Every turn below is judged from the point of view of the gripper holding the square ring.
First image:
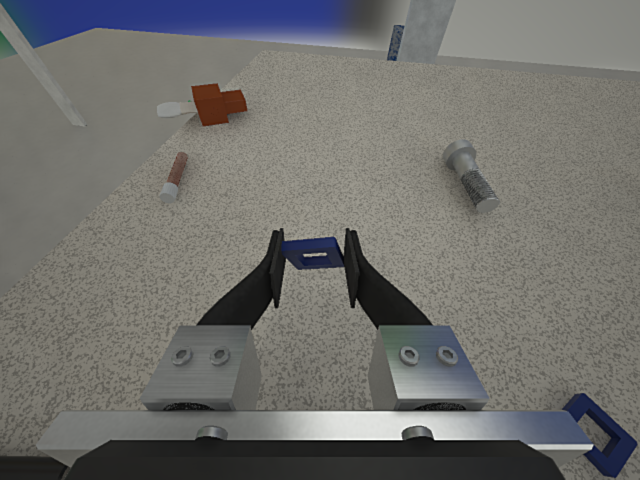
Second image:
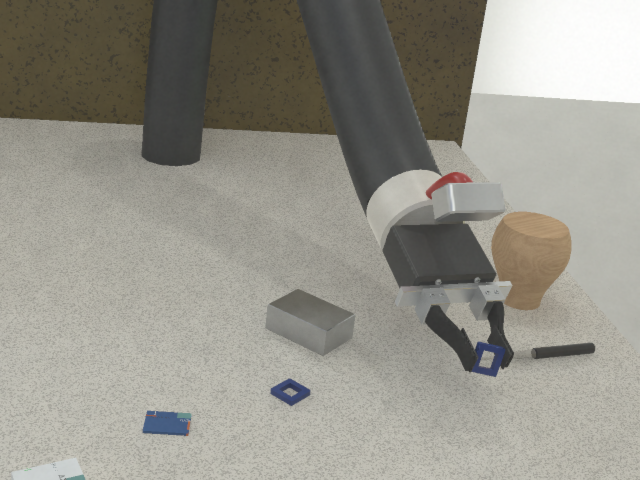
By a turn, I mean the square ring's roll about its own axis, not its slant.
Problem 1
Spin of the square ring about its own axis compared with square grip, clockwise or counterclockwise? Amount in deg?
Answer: counterclockwise, 15°
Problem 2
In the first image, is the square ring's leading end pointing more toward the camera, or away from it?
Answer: away
